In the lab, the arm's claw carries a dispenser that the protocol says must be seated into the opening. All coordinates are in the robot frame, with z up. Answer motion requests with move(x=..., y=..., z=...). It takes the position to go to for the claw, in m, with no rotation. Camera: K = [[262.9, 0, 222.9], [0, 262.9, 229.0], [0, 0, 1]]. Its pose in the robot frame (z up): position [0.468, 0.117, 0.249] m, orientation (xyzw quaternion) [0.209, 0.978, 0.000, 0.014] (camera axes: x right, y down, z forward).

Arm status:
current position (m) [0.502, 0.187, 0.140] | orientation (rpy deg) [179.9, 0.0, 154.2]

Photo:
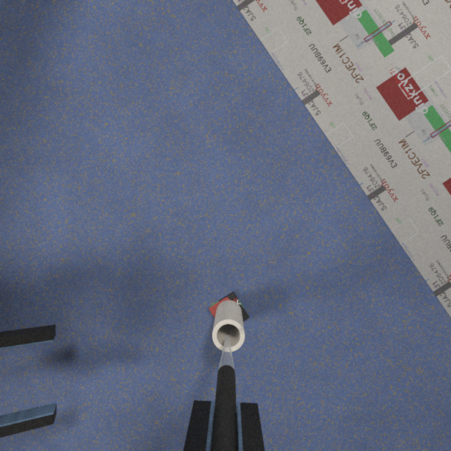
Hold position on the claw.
move(x=0.502, y=0.187, z=0.140)
